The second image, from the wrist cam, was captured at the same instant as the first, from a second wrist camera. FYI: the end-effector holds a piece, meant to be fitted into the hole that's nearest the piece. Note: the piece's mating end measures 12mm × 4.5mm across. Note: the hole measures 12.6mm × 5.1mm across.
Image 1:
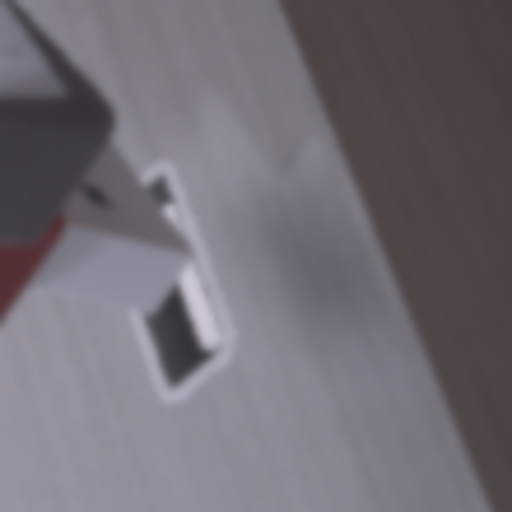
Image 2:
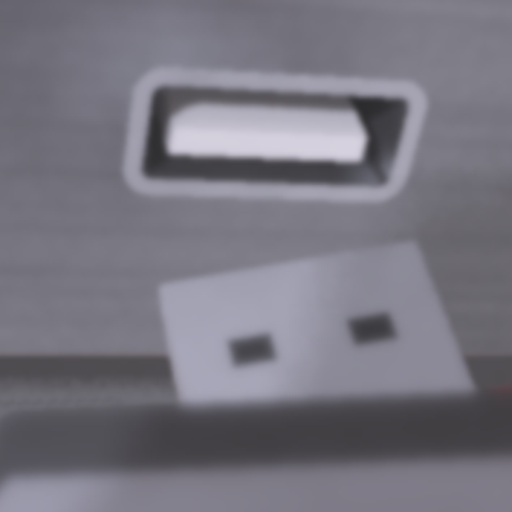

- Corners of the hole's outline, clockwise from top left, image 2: [152, 83], [412, 97], [388, 187], [139, 179]
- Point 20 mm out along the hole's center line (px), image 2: [385, 421]
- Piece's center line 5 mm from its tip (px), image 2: [312, 367]
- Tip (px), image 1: [125, 216]
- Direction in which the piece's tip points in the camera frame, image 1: [0.64, 0.14, 0.75]
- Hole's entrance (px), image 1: [167, 280]
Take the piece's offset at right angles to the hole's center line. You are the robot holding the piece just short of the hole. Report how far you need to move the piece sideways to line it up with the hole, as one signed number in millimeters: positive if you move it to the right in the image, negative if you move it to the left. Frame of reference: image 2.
+1.9 mm
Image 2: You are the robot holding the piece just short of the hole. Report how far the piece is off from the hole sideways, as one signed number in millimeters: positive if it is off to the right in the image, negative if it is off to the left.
-1.9 mm
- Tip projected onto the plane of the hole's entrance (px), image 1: [213, 242]
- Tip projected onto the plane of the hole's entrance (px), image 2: [259, 209]
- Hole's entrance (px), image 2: [276, 138]
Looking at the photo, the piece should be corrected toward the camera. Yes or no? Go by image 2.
Yes
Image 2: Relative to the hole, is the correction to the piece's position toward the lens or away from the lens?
Toward the lens
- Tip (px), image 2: [290, 297]
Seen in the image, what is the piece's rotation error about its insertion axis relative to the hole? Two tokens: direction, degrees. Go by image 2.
anticlockwise 15
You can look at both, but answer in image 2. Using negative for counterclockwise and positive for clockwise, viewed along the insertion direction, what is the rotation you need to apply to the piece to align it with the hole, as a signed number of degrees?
+15°
